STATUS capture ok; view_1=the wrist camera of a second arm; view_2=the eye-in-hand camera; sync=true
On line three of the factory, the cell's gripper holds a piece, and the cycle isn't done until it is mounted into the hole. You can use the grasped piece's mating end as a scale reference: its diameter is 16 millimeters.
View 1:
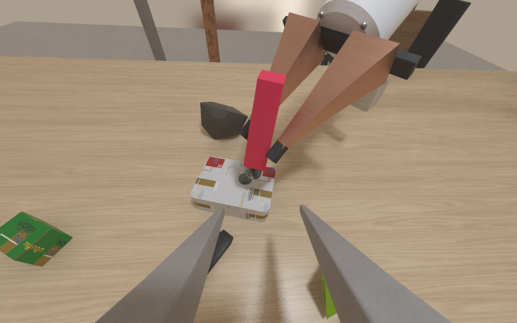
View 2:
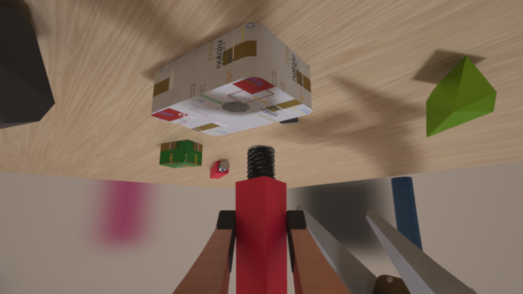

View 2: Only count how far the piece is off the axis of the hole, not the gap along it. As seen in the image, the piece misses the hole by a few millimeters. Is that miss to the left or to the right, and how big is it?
To the right, 14.5 mm
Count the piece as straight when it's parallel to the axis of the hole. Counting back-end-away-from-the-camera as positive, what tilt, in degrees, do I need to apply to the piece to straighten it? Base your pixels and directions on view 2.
7 degrees
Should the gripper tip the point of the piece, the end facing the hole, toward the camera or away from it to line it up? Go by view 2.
Toward the camera
